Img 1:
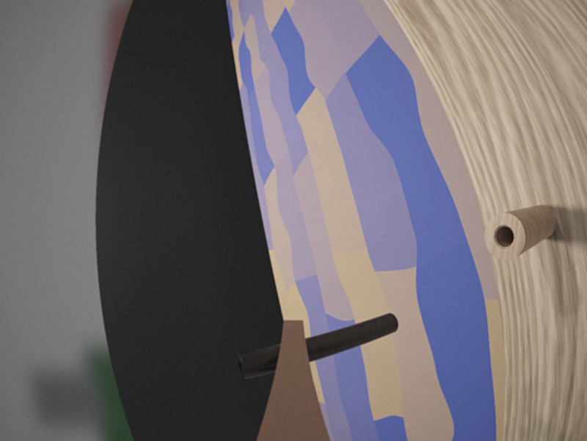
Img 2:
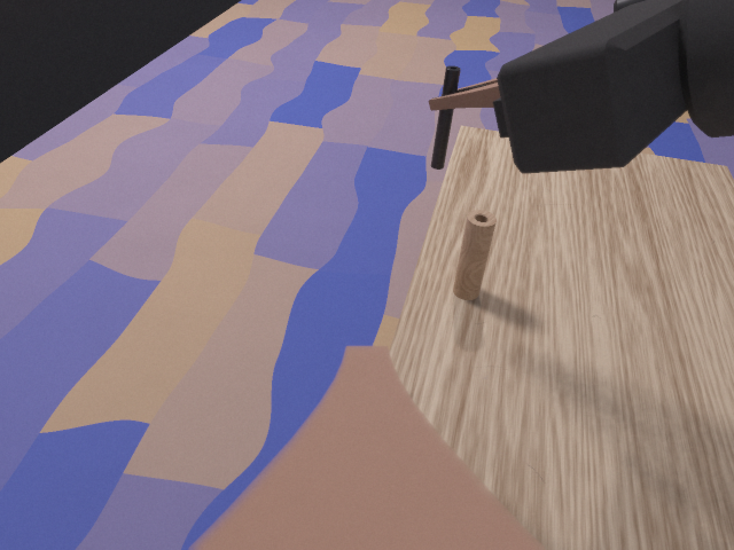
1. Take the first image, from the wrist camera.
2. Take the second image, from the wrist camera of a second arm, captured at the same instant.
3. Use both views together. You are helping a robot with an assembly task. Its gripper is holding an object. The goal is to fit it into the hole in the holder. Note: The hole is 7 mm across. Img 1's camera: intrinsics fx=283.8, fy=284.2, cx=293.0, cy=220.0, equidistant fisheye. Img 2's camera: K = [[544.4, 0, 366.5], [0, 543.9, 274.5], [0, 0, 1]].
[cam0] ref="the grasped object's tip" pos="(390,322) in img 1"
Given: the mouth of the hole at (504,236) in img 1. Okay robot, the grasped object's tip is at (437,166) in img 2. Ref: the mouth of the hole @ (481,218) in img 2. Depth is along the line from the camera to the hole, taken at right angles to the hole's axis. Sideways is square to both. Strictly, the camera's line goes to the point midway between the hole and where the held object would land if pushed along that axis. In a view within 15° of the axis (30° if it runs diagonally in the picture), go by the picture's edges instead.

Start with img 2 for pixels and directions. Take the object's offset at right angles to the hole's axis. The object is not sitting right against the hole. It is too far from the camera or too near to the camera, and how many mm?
Too near to the camera, by 15.8 mm.
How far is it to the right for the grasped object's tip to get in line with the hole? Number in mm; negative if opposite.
+27.1
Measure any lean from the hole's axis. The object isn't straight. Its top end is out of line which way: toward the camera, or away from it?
away
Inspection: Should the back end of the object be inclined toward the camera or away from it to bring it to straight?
The back end should be inclined 1.9° toward the camera.
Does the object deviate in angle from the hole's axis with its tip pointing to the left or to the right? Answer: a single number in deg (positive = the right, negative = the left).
-1.0
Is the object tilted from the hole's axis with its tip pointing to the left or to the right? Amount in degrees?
Left, 1.0°
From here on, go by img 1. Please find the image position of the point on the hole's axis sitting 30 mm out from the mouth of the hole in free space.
(462,252)
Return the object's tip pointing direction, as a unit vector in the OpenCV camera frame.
[0.90, -0.05, 0.44]
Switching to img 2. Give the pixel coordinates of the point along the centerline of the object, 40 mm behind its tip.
(450,85)
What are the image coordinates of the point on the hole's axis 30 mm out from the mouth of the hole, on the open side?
(492,169)
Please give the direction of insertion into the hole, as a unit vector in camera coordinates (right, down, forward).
[-0.04, 0.76, 0.65]
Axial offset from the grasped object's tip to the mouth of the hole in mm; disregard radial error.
35.7 mm
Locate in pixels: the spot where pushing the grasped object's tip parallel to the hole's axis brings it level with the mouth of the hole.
(428,226)
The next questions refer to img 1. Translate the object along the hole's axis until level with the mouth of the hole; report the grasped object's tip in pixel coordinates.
(453,293)
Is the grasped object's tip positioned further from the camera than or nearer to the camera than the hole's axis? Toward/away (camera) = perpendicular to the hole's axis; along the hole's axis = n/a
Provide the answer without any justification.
Further
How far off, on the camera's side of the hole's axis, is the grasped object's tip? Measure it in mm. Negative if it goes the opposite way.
-29.5
